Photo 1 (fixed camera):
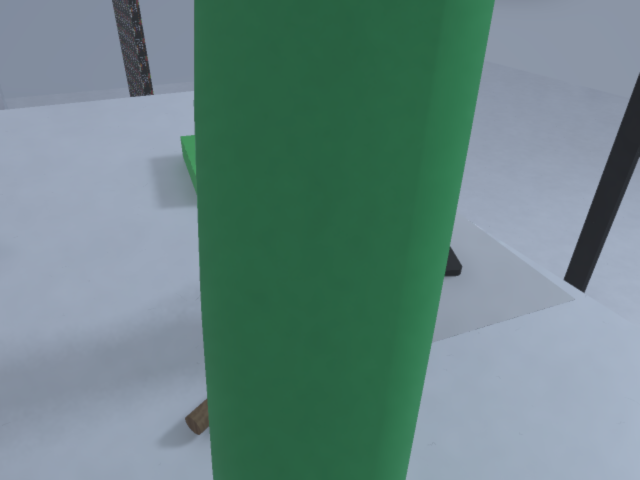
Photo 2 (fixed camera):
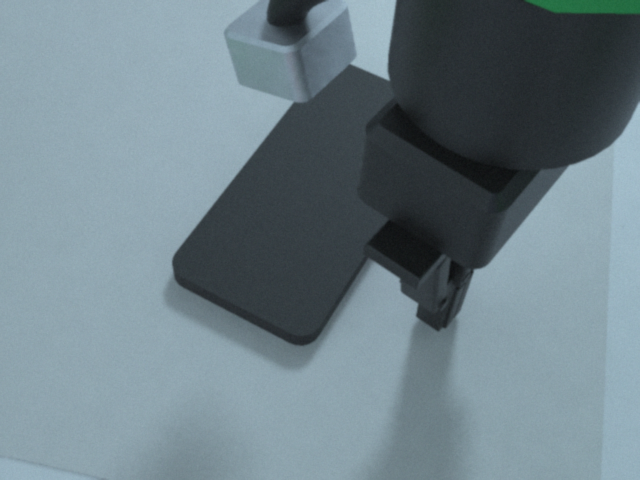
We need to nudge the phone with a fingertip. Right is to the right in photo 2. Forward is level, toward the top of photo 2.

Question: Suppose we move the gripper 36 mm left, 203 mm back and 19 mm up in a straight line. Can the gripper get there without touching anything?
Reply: Yes
